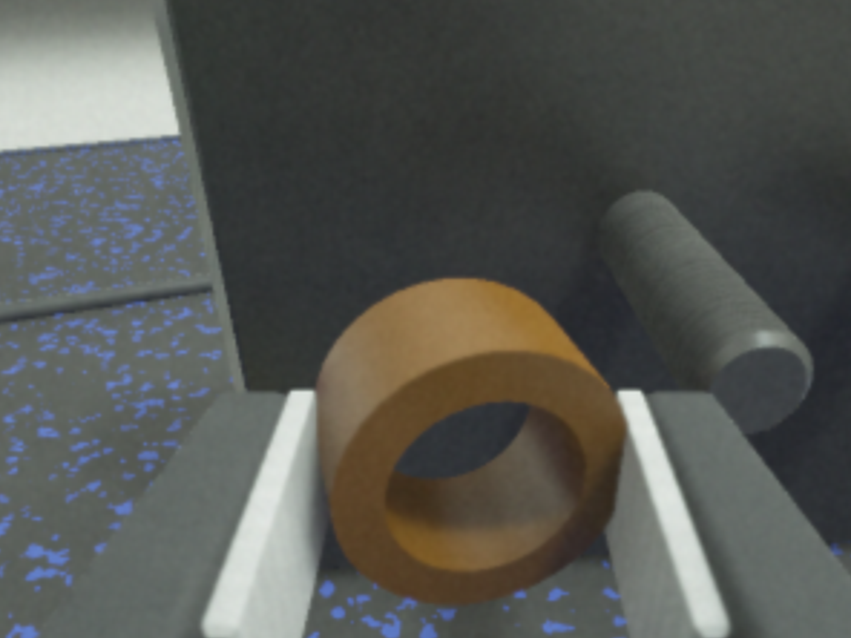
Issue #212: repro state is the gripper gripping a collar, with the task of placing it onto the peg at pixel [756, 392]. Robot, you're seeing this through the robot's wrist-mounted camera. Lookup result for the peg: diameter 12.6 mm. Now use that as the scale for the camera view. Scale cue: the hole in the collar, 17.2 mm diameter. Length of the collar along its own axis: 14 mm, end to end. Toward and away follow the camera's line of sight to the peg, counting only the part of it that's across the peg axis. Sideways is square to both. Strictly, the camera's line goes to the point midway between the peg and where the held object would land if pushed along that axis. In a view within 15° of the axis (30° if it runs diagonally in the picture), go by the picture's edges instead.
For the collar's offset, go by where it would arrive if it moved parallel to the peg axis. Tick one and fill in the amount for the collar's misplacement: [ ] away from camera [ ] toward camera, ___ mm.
Toward camera, 16 mm
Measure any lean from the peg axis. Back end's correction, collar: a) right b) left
b
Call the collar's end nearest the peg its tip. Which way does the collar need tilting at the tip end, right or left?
Right
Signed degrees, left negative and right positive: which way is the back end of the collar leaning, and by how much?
+9°
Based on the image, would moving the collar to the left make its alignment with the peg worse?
Yes
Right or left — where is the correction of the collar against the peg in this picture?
Right
